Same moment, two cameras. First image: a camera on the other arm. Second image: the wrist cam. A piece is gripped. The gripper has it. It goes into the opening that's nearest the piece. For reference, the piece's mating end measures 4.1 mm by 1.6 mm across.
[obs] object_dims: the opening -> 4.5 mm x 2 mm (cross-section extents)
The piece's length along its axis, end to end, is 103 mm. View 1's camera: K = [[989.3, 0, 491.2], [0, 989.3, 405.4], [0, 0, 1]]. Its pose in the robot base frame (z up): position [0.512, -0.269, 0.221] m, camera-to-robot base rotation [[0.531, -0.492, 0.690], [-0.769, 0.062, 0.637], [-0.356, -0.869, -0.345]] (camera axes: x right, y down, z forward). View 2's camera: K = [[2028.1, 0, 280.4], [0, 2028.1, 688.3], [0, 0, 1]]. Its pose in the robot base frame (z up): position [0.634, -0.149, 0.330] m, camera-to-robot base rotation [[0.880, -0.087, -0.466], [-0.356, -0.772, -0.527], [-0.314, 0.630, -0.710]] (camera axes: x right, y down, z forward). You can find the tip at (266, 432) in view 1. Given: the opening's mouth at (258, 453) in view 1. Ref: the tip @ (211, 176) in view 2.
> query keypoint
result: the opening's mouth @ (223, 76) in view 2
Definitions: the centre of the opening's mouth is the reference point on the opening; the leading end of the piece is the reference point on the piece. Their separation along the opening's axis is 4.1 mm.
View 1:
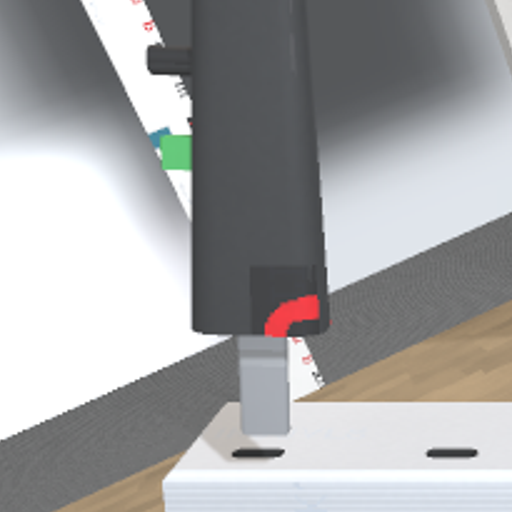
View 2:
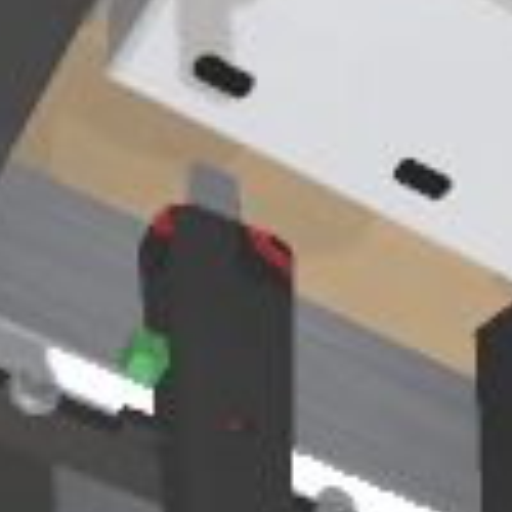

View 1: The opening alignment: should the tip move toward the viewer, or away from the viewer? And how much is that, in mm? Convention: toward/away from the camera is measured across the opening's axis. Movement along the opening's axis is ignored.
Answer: away, 6 mm

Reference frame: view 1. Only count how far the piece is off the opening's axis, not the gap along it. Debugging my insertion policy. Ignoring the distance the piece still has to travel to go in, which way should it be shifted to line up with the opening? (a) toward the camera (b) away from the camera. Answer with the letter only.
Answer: b

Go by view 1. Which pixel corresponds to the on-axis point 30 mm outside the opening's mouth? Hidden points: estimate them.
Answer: (231, 122)

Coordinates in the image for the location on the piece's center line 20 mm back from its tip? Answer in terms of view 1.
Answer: (257, 200)

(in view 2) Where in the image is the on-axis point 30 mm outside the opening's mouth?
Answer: (224, 335)

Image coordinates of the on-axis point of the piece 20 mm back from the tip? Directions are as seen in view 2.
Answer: (220, 351)

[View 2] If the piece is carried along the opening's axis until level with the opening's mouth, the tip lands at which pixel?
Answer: (212, 144)

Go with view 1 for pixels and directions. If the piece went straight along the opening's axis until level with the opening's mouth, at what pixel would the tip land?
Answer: (269, 476)

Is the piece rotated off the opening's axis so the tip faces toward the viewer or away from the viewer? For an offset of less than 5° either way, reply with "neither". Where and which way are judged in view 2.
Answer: neither
